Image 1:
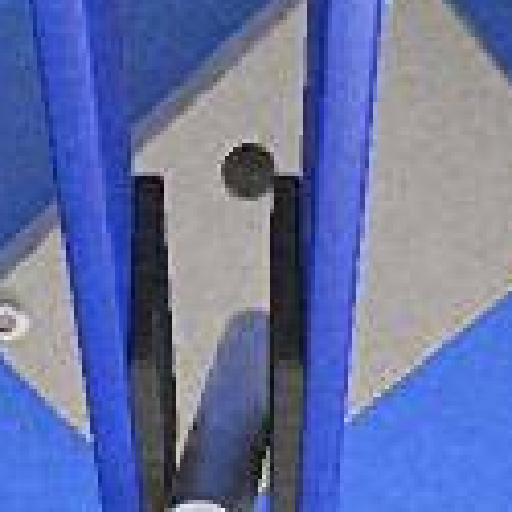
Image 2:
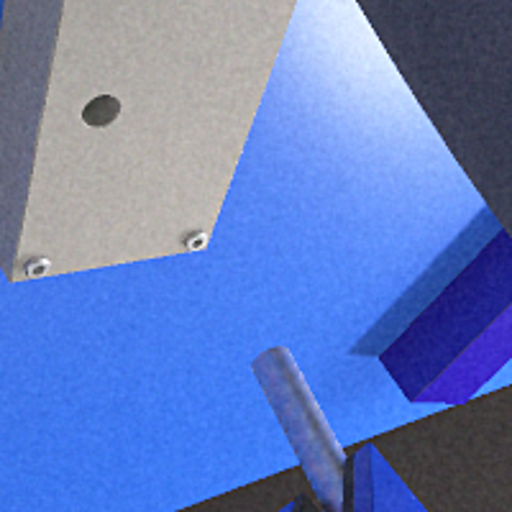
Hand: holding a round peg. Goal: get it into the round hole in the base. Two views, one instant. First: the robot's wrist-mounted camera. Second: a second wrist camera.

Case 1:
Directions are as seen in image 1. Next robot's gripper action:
Tilt the round peg's tail end 5° to the right and 2° further from the camera, pivoting on its tip. Move the round peg 0.7 mm to the left and 0.9 mm nearer to the camera. Then guide it straight in.

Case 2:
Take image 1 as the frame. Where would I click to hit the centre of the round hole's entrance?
(249, 171)

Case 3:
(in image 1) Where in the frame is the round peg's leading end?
(254, 342)

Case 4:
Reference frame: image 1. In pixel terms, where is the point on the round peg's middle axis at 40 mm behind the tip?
(218, 478)

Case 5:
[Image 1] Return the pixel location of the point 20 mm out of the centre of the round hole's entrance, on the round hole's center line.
(248, 210)

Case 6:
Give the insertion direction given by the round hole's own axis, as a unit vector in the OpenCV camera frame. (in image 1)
[0.00, -0.51, 0.86]

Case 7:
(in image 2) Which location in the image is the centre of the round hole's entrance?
(101, 112)

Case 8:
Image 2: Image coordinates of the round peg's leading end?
(270, 359)

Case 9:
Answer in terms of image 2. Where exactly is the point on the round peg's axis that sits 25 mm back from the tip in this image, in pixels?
(328, 470)

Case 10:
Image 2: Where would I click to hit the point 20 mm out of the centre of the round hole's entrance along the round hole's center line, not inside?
(144, 177)

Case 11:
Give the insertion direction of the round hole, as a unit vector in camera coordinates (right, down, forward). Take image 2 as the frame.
[-0.53, -0.77, 0.35]

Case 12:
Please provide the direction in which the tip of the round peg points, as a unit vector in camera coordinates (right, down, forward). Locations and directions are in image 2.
[-0.44, -0.81, 0.38]

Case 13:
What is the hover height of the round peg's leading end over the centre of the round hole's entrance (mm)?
69.3 mm

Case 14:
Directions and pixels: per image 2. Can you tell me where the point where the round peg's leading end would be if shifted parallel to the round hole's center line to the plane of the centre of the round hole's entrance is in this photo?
(106, 111)

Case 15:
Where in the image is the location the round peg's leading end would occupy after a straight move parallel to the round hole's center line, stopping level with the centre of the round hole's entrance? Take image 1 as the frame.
(253, 177)

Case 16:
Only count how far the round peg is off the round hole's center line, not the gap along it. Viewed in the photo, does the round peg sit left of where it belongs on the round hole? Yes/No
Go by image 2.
No
